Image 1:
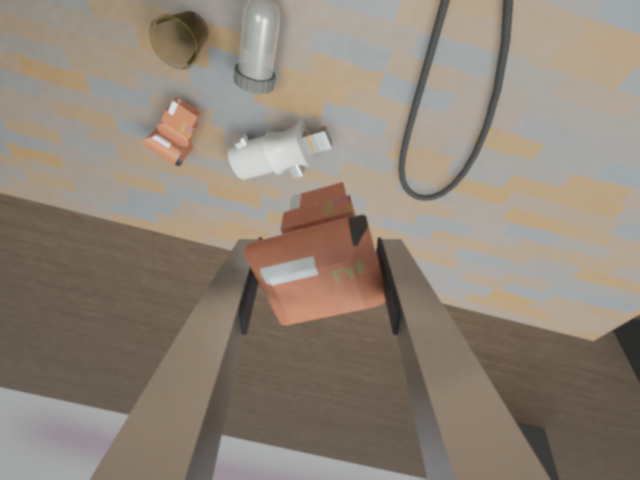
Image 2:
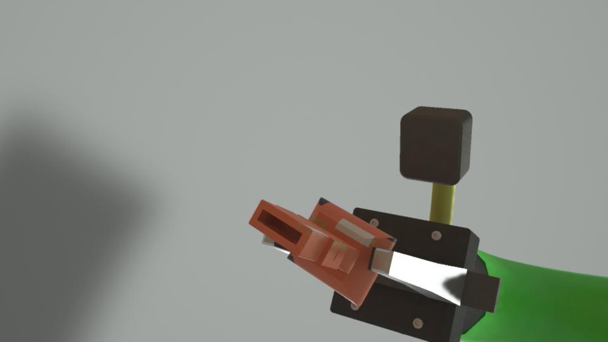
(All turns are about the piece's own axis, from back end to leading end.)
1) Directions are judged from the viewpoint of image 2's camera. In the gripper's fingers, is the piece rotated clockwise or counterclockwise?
clockwise
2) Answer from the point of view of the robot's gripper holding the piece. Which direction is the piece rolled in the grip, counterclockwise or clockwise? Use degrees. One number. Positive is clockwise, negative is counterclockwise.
-17
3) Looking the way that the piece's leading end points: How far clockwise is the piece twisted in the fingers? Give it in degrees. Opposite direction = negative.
-17
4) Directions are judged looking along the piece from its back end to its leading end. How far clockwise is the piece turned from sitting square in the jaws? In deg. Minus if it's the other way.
-17
